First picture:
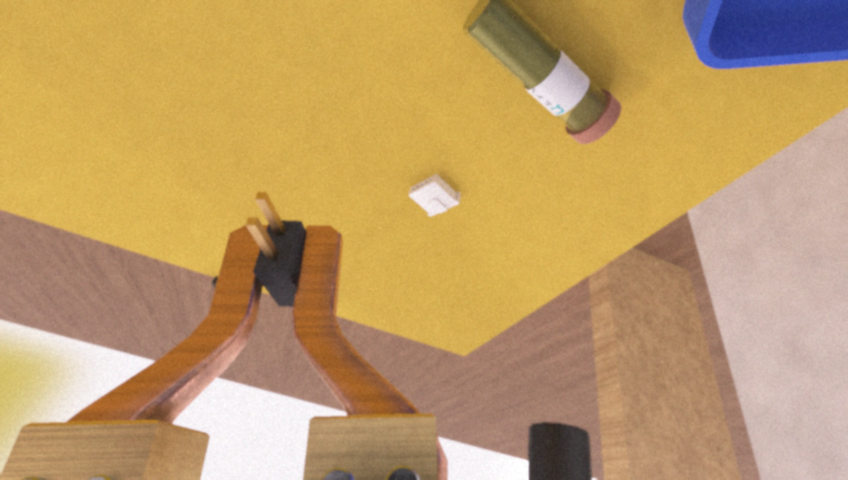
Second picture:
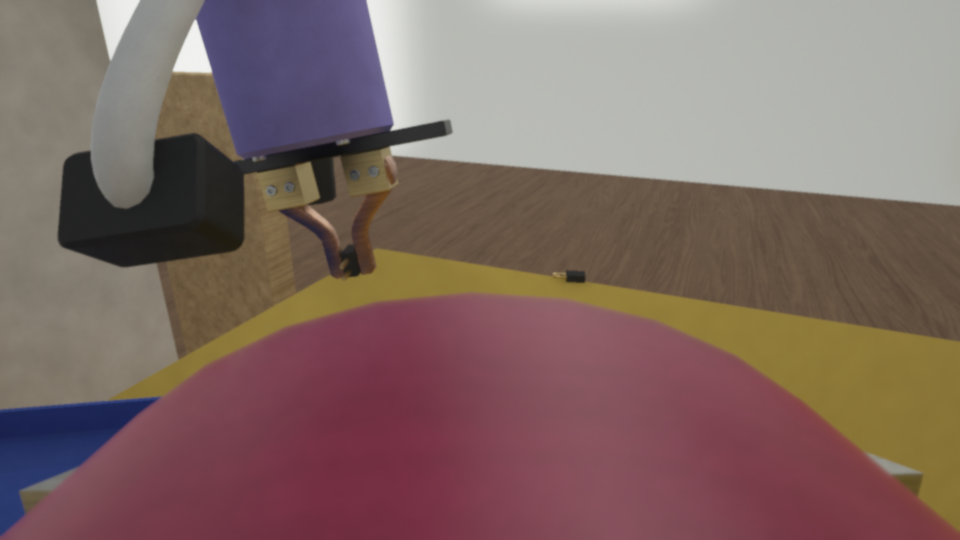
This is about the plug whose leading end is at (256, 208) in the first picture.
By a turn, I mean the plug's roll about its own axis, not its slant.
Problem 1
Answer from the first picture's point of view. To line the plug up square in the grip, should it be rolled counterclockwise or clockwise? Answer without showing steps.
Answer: counterclockwise
